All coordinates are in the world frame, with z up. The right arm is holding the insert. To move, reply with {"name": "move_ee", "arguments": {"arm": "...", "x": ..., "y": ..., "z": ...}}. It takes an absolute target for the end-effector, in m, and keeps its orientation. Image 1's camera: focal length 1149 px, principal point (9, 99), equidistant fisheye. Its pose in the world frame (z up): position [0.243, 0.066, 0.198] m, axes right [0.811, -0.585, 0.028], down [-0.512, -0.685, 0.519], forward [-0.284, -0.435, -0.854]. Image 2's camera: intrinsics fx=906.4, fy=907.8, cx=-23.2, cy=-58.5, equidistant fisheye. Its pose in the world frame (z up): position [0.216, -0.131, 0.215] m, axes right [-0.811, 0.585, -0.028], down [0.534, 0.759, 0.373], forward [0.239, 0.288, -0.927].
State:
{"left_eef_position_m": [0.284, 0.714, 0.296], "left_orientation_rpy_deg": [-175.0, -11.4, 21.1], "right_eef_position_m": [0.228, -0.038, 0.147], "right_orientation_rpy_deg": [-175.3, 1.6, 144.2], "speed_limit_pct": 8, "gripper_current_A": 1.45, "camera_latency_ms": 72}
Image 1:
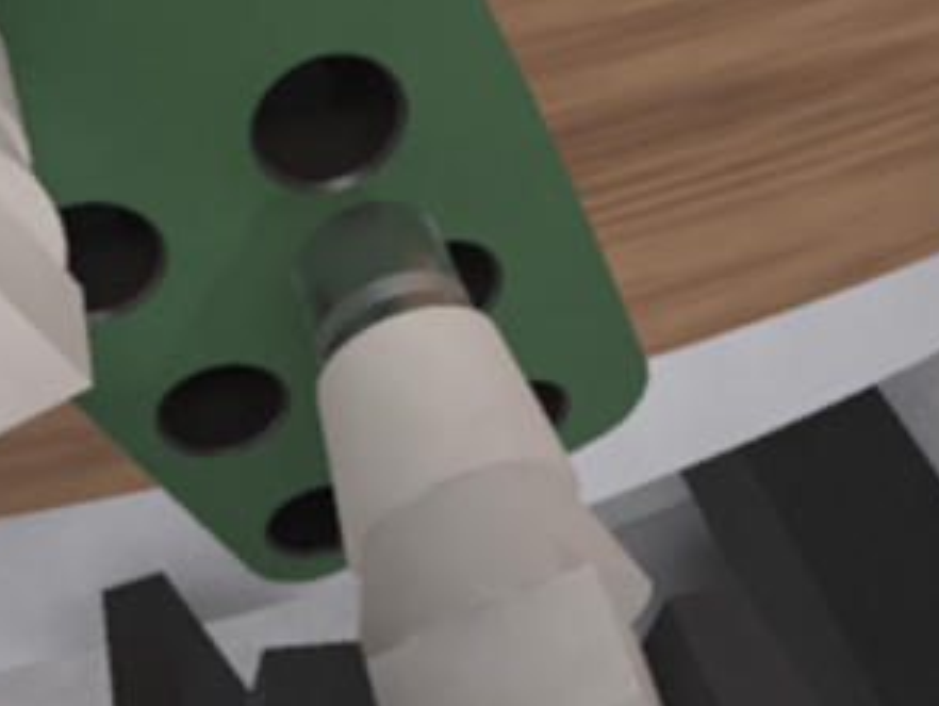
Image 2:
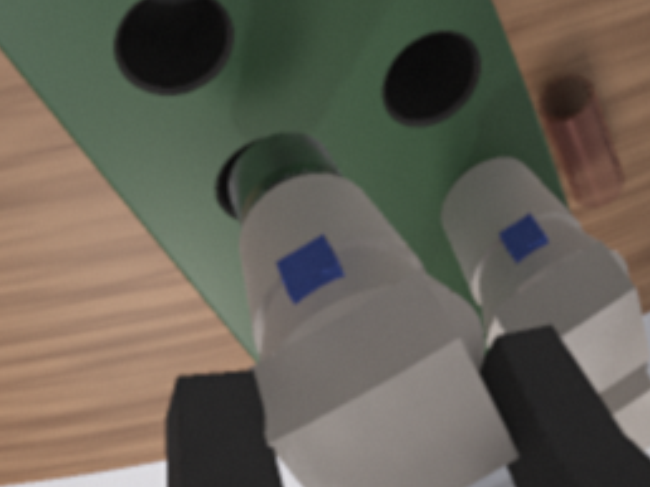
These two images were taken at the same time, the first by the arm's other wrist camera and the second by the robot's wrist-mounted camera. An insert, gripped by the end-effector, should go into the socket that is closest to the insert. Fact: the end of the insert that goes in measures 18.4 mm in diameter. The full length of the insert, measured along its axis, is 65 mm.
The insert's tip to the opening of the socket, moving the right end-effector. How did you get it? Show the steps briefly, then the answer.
Now at [0.228, -0.038, 0.147]
Move by [0.004, 0.010, -0.013]
x: 0.228 + 0.004 = 0.232
y: -0.038 + 0.010 = -0.028
z: 0.147 - 0.013 = 0.134
Answer: {"name": "move_ee", "arguments": {"arm": "right", "x": 0.232, "y": -0.028, "z": 0.134}}
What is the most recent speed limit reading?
8%
